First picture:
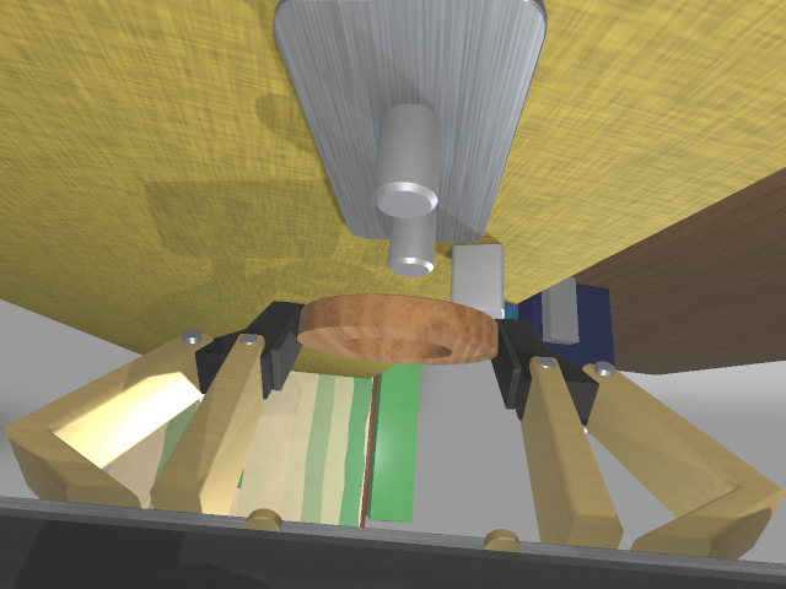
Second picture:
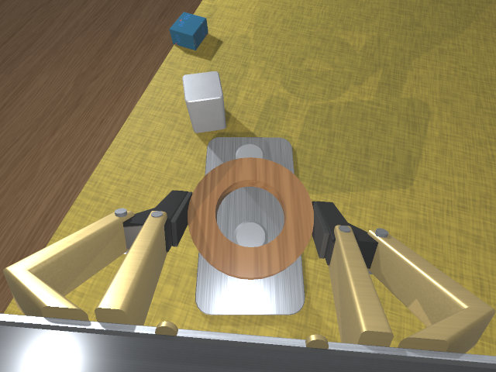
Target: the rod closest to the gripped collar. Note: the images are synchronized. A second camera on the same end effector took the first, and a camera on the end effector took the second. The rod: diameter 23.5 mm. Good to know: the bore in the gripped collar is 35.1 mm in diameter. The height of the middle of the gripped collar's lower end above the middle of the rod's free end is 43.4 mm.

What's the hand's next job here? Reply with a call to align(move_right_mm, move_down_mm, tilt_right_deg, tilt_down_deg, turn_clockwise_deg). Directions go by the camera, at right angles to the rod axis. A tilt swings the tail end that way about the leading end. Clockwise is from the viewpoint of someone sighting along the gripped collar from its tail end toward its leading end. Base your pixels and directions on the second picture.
align(1.2, -1.1, 0, 0, 0)
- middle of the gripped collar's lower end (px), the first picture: (398, 323)
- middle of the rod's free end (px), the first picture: (404, 205)
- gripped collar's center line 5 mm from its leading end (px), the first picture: (397, 338)
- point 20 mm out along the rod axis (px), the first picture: (400, 257)
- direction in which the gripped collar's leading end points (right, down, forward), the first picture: [0.08, -0.95, 0.30]
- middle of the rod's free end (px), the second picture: (250, 236)
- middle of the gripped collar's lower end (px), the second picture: (250, 217)
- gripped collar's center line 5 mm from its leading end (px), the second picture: (250, 213)
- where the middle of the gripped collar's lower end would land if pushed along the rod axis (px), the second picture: (248, 237)
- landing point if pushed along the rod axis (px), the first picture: (407, 203)
